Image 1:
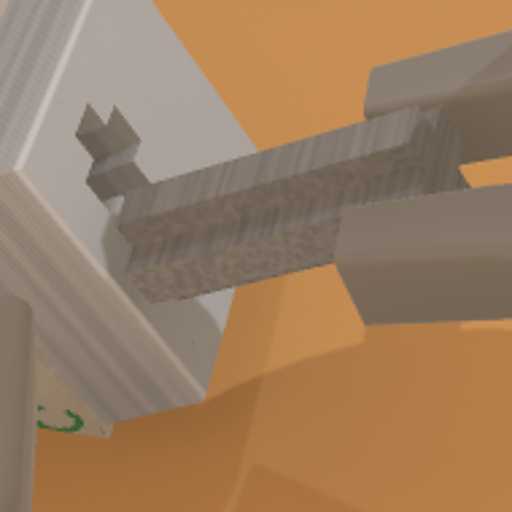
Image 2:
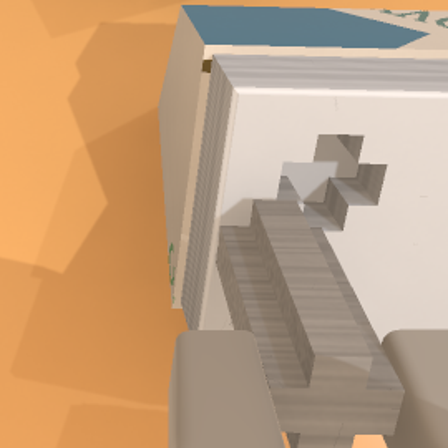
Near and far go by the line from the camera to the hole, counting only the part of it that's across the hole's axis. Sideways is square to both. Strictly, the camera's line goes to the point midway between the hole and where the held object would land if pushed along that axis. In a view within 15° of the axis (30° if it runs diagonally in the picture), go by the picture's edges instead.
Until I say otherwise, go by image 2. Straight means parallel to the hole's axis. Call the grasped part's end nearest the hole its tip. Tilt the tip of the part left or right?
Left
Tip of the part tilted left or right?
Right
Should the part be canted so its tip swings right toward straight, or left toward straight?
Left
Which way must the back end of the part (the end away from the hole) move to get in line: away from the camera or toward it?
Away from the camera
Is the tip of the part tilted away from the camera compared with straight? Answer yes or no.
yes
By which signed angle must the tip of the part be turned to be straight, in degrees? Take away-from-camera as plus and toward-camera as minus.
-2°
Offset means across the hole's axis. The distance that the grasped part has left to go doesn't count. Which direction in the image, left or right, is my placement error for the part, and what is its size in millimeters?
Left, 11.2 mm
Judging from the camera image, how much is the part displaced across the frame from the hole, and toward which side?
11.2 mm toward the left
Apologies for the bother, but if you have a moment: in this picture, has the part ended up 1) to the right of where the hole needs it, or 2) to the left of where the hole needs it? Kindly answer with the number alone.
2
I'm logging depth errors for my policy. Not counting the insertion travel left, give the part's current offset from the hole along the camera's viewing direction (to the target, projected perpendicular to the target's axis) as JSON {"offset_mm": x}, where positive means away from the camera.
{"offset_mm": 2.1}
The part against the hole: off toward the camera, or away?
away
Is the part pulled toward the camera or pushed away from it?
pushed
